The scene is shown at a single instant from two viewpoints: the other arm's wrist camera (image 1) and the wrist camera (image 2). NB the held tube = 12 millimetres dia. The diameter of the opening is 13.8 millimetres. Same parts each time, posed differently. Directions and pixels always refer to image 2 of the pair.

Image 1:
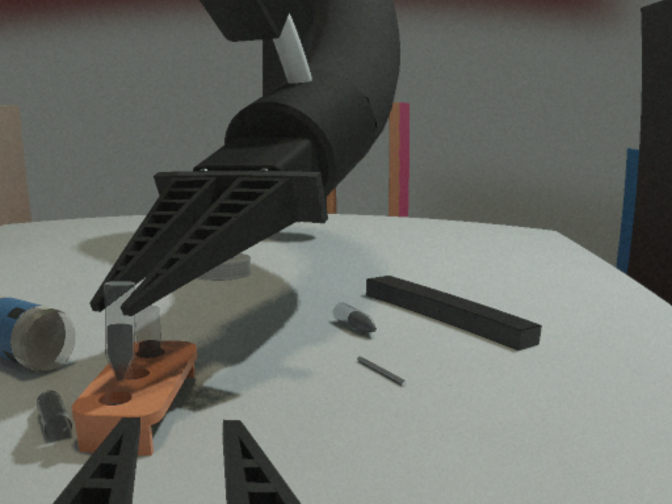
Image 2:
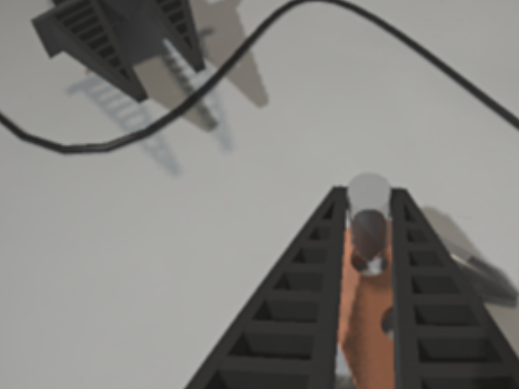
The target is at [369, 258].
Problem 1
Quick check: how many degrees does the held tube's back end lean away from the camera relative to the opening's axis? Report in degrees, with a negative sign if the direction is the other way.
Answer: -7

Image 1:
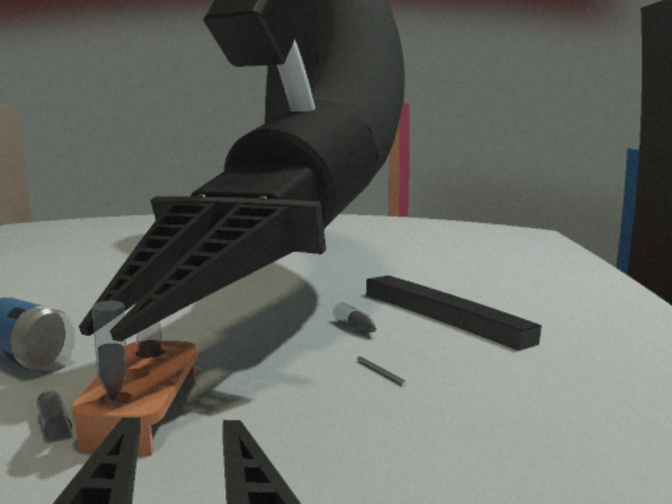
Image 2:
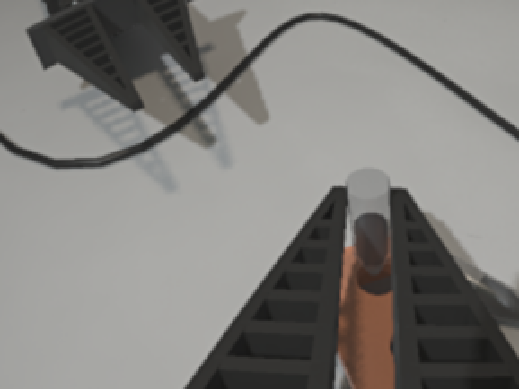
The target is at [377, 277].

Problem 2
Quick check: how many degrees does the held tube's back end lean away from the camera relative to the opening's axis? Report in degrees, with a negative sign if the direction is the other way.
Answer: 0

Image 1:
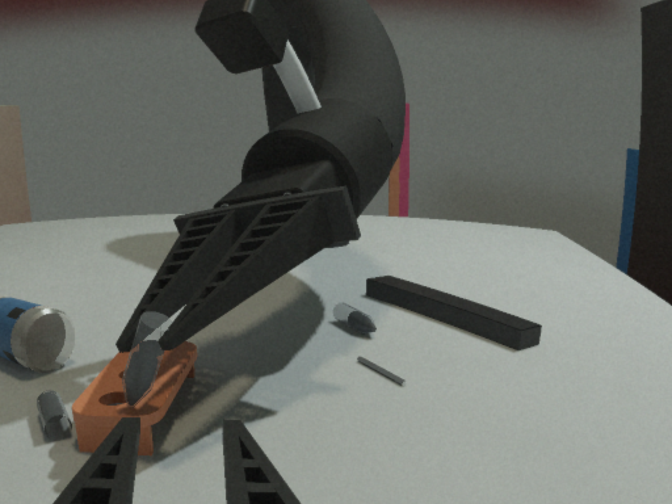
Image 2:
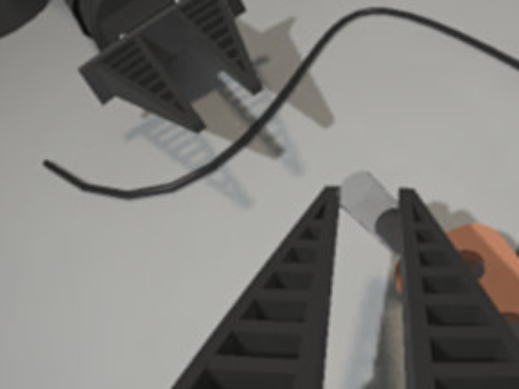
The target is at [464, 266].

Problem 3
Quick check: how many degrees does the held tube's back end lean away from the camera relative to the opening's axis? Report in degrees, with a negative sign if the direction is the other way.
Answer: 0
